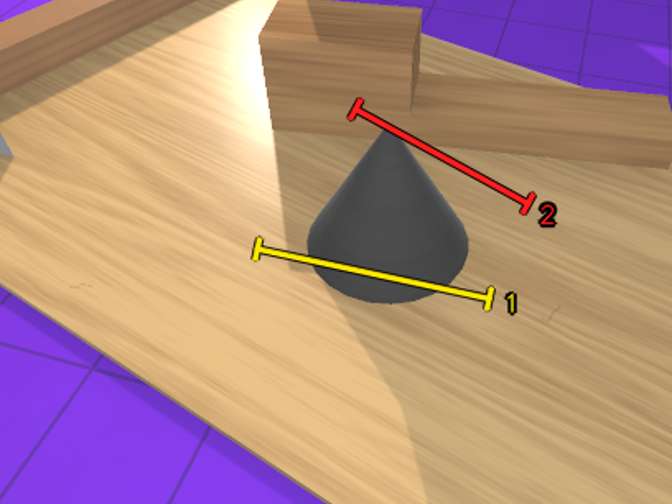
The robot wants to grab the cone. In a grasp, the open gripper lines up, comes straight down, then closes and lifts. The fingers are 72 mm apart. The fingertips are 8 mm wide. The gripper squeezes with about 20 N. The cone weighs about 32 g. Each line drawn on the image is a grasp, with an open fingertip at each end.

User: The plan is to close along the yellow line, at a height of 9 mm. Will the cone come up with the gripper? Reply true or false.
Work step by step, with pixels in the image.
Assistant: Open fingertips: (257, 249) and (489, 298)
Way in: clear.
The fingers overlap it by 4 mm from their tips.
They only catch its edge, so the first finger pushes it aside.
Answer: false
